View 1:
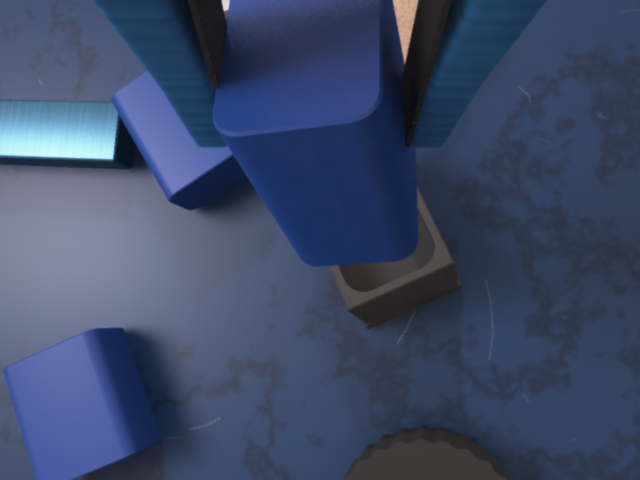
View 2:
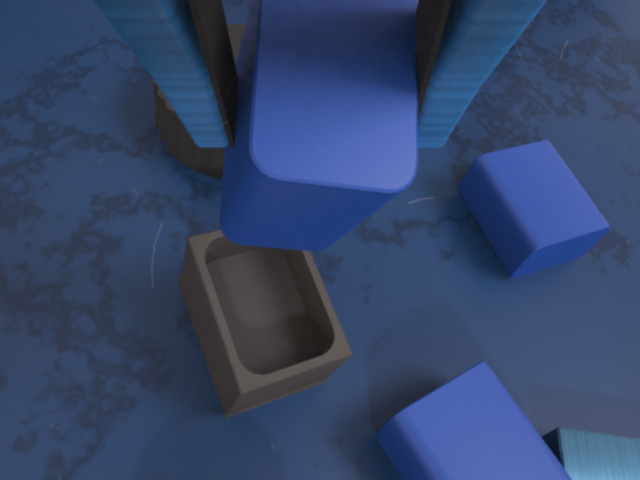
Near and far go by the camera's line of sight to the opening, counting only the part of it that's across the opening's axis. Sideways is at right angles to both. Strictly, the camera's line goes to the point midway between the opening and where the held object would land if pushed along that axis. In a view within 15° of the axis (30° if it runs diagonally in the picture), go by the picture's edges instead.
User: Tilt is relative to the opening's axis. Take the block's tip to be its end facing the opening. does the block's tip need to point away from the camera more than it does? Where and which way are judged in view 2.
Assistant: no
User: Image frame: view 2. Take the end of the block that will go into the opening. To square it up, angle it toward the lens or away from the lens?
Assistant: Toward the lens
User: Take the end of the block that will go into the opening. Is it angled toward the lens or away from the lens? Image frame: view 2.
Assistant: Away from the lens
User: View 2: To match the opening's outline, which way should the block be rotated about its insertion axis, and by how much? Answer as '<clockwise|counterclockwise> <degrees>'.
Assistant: counterclockwise 21.4
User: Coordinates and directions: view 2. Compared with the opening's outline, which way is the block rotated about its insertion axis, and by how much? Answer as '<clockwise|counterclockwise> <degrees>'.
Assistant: clockwise 21.4
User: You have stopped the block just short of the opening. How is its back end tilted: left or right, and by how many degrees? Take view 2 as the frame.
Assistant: Right, 4.8°
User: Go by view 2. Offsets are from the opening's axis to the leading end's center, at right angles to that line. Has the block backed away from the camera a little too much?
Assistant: Yes
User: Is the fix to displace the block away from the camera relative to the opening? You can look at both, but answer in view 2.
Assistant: No
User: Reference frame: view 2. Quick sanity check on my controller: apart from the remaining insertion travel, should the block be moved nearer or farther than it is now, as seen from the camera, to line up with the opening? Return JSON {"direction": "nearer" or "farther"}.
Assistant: {"direction": "nearer"}
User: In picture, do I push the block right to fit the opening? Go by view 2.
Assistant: Yes
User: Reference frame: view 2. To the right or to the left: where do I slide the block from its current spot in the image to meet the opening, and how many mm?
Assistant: To the right, 8.5 mm
